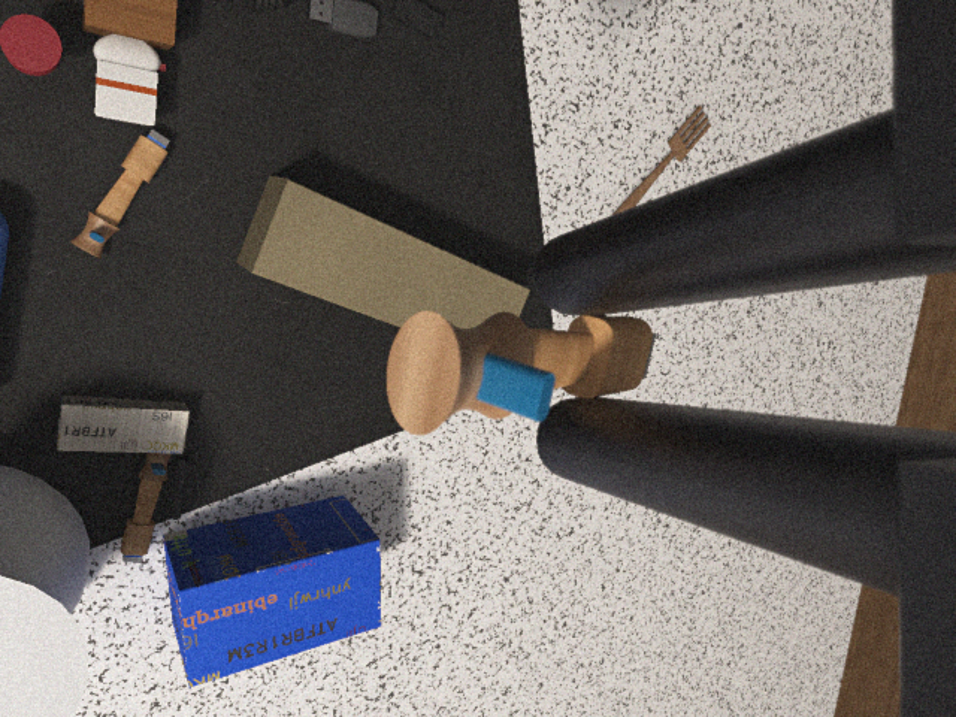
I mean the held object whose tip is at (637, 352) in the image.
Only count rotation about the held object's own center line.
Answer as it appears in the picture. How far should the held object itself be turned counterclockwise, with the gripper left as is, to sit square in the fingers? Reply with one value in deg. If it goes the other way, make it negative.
16
